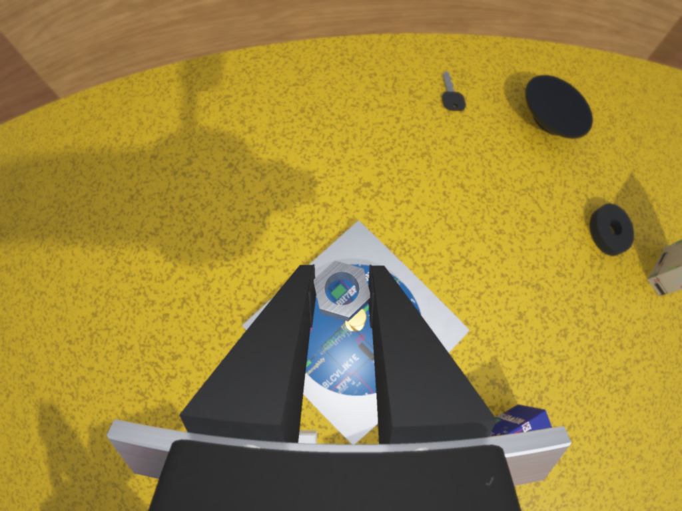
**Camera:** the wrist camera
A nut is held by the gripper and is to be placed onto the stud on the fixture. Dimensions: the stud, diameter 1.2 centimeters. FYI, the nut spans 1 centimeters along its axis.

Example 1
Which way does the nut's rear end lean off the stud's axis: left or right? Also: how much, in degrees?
1 degree right

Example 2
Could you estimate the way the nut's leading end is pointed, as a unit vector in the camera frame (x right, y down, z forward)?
[-0.01, 0.33, 0.94]

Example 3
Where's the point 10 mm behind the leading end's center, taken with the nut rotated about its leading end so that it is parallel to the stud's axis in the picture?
(341, 290)

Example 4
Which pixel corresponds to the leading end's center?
(341, 294)

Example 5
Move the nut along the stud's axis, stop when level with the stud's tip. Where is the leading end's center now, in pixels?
(343, 314)

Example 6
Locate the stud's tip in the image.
(355, 316)

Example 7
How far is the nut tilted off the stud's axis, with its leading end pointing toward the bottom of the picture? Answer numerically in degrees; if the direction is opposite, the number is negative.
3

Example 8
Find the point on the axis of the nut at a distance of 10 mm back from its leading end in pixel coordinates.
(341, 288)

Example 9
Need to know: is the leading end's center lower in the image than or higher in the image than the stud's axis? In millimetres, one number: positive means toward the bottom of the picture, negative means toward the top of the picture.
-1.2

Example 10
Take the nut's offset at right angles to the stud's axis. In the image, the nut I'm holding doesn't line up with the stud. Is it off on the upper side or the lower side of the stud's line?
upper
